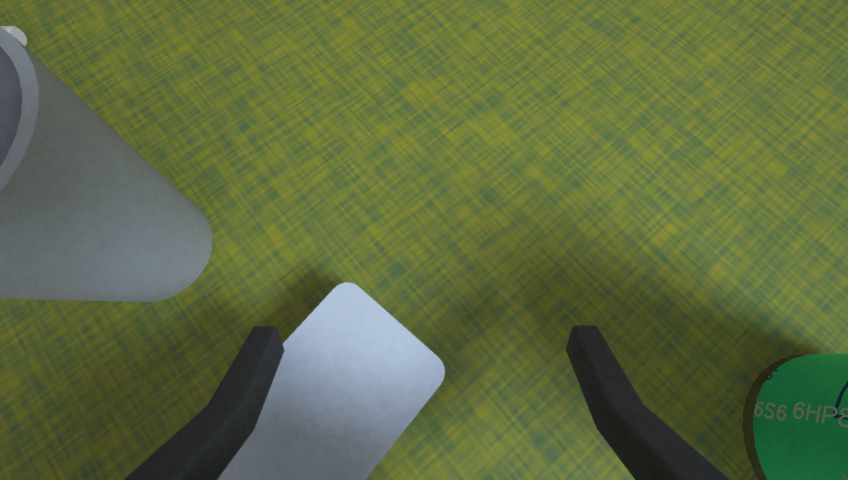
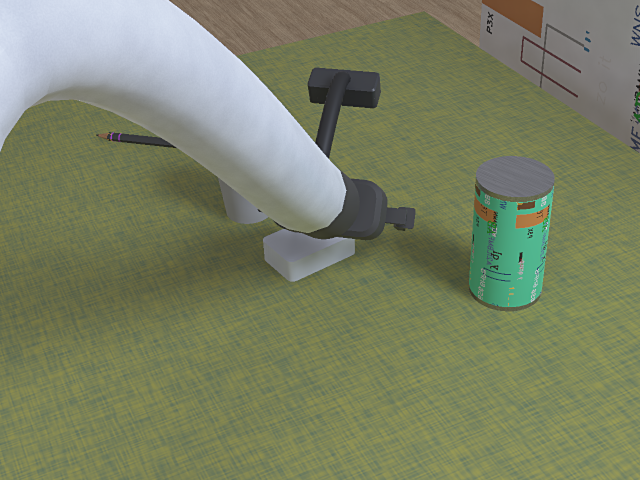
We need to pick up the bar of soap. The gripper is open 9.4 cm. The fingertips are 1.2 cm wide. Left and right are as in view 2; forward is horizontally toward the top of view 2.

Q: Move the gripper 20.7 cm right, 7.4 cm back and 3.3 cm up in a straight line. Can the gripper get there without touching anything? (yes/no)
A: no
